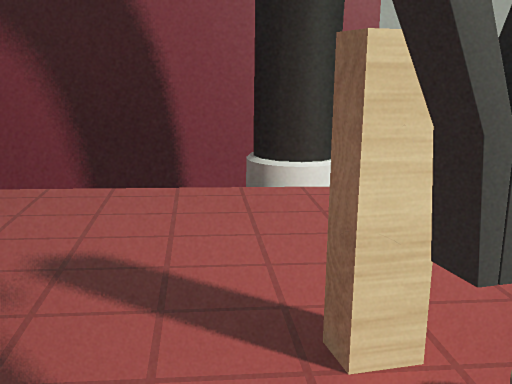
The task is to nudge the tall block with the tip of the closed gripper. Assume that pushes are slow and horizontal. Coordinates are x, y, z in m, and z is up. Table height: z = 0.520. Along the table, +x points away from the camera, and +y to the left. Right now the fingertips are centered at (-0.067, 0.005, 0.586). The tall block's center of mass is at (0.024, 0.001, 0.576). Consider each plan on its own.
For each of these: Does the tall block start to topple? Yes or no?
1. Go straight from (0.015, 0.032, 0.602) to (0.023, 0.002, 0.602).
Yes
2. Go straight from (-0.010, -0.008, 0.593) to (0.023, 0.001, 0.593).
Yes
